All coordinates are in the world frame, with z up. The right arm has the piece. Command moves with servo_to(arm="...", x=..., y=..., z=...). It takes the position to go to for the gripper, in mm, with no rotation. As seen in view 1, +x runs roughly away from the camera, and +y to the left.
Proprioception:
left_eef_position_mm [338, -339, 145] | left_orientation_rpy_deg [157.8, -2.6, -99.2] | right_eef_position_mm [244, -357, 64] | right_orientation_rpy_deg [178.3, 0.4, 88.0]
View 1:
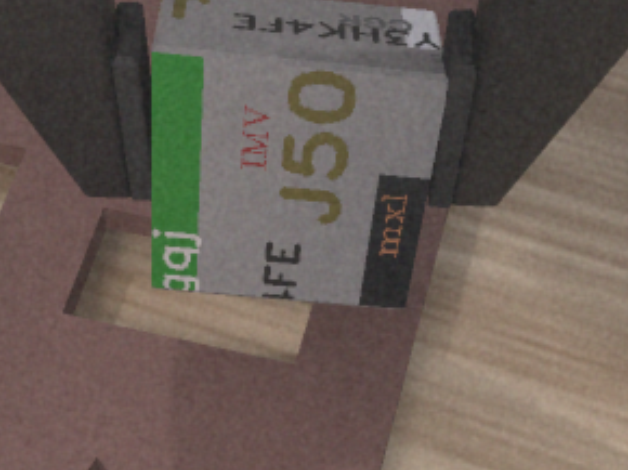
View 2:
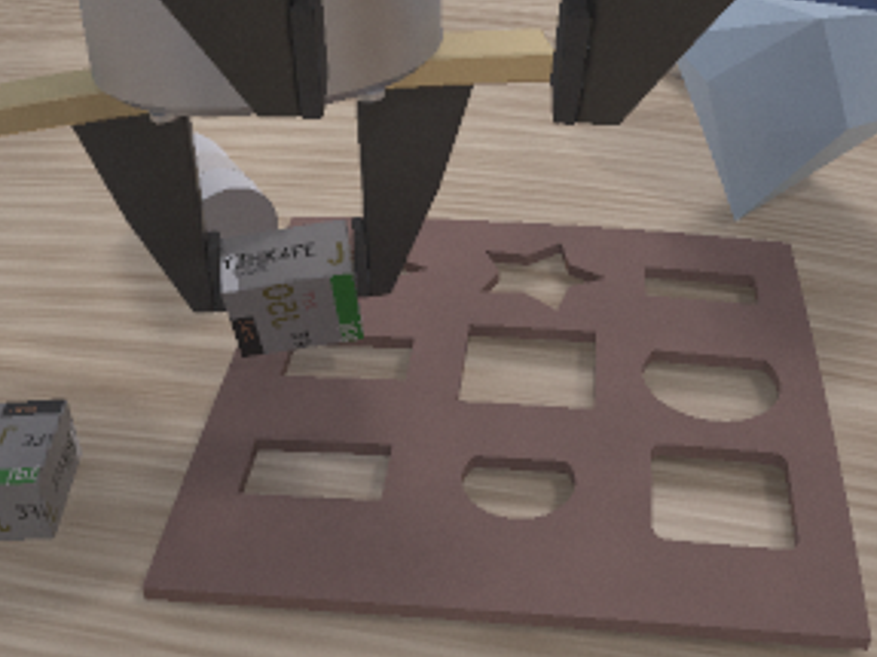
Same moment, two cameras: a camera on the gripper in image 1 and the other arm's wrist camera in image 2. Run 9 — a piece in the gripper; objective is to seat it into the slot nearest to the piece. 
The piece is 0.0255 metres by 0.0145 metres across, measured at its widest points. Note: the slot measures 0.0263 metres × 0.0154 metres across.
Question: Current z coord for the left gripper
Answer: 145

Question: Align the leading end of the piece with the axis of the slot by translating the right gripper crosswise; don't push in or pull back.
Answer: servo_to(arm="right", x=248, y=-348, z=64)
